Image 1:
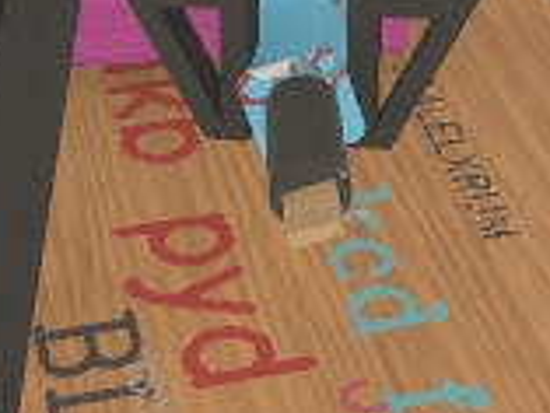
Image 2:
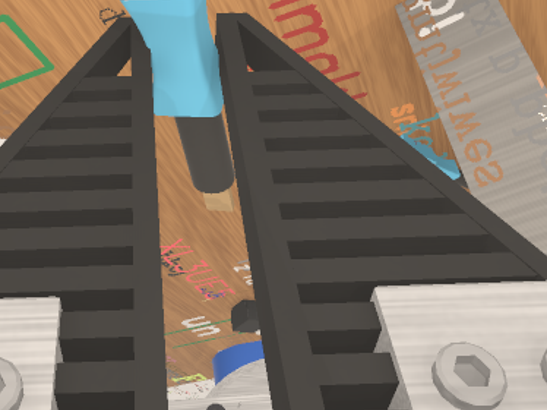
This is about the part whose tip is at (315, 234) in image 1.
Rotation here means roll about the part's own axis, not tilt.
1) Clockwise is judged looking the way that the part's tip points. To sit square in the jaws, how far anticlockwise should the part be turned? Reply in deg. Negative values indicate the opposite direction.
18
